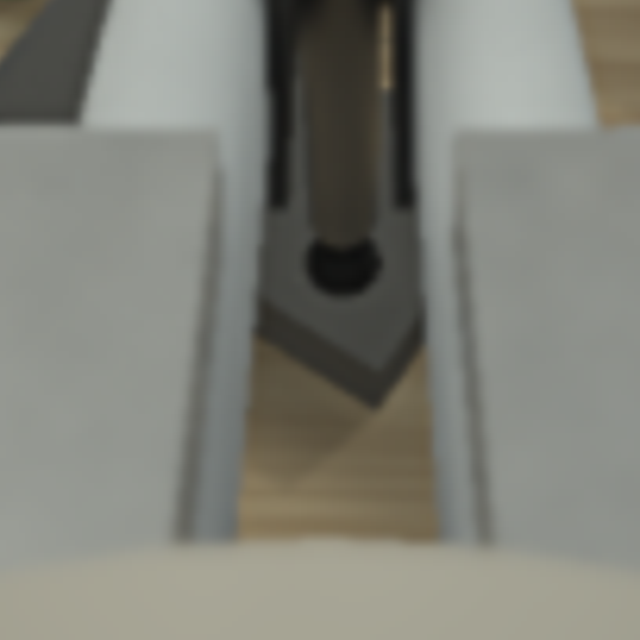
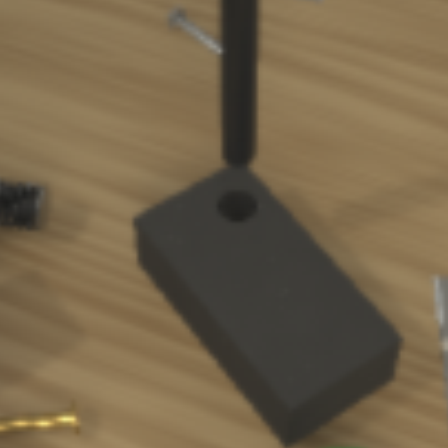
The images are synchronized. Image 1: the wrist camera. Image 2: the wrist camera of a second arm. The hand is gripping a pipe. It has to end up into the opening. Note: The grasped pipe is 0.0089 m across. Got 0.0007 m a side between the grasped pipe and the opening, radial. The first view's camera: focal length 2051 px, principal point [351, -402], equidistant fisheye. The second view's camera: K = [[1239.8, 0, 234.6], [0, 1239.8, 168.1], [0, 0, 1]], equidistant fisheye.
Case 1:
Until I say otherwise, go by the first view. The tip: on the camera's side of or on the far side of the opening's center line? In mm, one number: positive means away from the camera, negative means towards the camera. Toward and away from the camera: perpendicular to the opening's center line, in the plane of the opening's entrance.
-1

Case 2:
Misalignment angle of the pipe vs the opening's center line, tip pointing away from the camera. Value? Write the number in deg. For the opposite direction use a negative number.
0

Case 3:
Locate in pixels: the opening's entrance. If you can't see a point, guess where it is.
[342, 262]

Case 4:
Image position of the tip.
[342, 213]

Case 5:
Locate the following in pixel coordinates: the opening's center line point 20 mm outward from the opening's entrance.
[342, 211]

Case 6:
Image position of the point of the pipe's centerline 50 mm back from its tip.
[342, 46]

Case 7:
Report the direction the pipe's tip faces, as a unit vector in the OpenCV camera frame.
[0.00, 0.61, 0.79]

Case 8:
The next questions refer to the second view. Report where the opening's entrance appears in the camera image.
[237, 205]

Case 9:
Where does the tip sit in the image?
[238, 153]

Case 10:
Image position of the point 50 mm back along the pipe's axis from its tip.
[239, 11]

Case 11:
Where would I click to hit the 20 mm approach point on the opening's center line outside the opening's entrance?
[237, 158]

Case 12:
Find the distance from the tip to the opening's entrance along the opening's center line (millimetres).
21 mm

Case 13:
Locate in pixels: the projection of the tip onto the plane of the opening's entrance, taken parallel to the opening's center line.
[237, 203]

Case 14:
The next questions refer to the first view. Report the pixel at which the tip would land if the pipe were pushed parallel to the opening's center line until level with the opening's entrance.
[343, 266]

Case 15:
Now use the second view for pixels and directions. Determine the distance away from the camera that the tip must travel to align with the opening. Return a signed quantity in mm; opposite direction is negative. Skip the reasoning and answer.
-1

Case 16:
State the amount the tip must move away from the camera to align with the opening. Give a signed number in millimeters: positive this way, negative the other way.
-1
